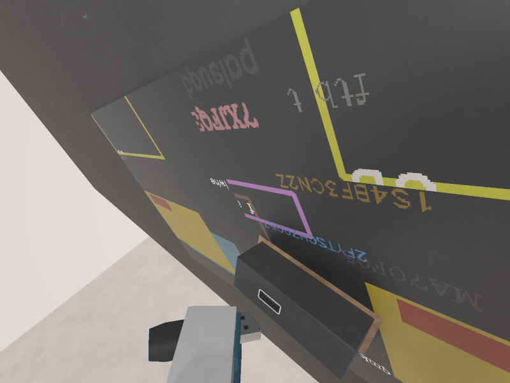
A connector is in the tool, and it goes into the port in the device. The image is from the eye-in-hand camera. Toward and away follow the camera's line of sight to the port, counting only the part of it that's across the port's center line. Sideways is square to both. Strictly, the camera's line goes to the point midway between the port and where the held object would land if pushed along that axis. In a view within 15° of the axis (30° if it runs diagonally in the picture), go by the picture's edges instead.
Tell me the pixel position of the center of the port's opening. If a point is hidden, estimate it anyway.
(269, 301)

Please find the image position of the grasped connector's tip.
(256, 324)

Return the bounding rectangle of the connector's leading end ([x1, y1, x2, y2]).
[251, 310, 261, 339]

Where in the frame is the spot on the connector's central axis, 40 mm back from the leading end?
(158, 342)

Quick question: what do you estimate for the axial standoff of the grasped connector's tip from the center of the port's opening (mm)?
13.9 mm

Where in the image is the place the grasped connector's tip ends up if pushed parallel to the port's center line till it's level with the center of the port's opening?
(276, 306)

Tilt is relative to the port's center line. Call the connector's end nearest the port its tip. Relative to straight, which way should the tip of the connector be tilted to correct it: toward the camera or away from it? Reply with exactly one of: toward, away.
away

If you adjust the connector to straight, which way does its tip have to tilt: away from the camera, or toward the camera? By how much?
Away from the camera, 10.8 degrees

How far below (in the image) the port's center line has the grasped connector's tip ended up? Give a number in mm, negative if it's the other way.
3.6

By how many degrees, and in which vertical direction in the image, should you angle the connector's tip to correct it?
28.4° up

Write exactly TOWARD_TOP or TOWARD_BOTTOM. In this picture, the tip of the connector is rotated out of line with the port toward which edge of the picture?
TOWARD_BOTTOM
